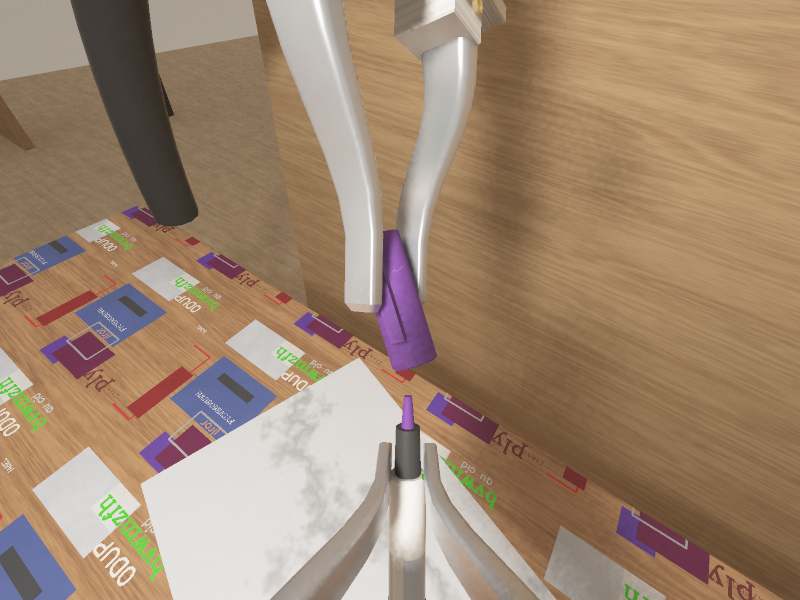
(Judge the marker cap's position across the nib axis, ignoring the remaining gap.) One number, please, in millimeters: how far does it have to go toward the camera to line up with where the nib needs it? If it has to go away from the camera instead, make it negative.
-19 mm
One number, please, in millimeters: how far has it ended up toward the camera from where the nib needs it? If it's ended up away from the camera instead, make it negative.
+19 mm
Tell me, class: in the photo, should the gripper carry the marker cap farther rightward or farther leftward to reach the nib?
It should carry it farther leftward.
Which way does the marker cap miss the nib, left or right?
right
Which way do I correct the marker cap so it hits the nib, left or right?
left
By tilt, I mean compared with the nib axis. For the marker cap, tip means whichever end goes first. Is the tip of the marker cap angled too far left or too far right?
Too far right
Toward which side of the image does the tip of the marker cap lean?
Right
